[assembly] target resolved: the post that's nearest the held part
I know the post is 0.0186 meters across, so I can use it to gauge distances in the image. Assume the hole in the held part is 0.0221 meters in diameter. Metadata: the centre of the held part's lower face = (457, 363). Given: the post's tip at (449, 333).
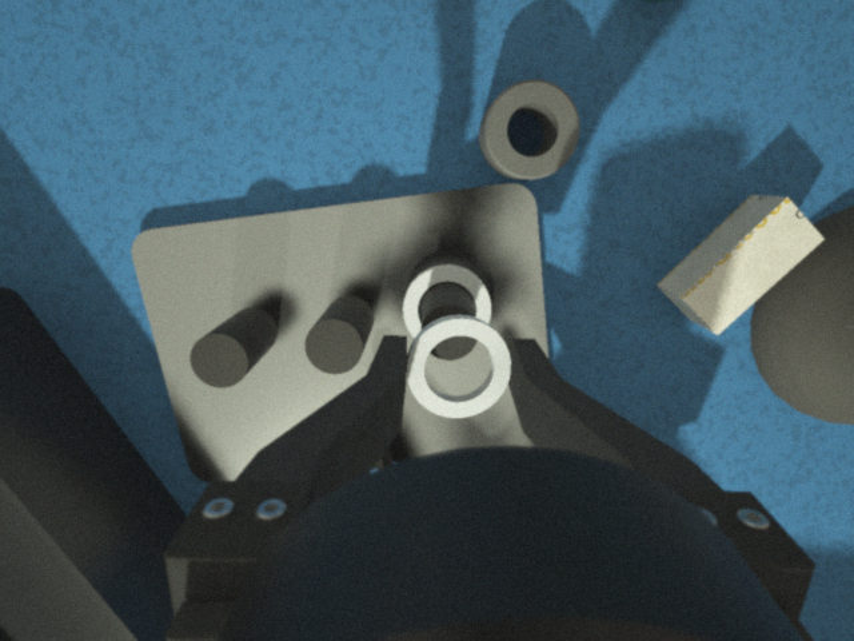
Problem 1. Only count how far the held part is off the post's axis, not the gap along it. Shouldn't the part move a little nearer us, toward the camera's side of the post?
Yes
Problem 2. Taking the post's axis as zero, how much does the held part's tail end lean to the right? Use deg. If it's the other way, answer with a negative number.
5.0
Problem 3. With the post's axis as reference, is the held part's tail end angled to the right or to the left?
right
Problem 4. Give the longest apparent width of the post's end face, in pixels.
58
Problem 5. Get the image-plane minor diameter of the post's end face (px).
55
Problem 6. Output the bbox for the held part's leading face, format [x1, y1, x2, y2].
[406, 314, 507, 411]
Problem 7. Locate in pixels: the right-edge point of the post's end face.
(478, 329)
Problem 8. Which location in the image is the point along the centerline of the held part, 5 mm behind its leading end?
(459, 369)
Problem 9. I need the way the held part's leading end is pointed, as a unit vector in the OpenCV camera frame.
[-0.10, -0.24, 0.97]
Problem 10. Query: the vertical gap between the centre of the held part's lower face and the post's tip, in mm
1.6
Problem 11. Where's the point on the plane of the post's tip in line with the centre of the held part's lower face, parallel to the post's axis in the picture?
(456, 362)
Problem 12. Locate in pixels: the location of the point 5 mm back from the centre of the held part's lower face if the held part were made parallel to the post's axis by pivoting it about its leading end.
(457, 369)
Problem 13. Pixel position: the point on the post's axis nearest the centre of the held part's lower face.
(449, 334)
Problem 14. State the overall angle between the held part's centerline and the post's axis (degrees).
5.1
